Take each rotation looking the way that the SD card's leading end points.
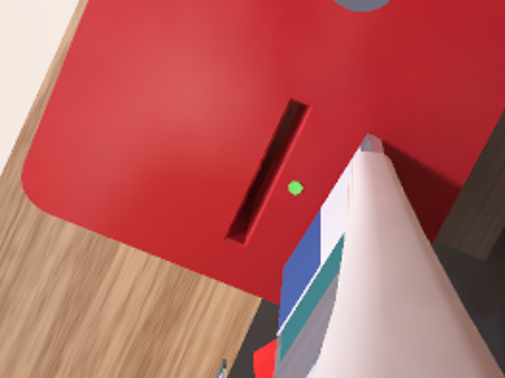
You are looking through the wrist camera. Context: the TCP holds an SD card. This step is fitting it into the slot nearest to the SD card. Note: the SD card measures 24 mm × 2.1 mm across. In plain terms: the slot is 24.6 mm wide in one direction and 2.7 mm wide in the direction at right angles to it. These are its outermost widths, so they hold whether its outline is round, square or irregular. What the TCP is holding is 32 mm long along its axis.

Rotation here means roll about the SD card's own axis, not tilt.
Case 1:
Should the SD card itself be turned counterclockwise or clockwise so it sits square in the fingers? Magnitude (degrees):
counterclockwise, 21°

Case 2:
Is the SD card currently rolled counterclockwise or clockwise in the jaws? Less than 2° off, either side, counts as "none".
clockwise
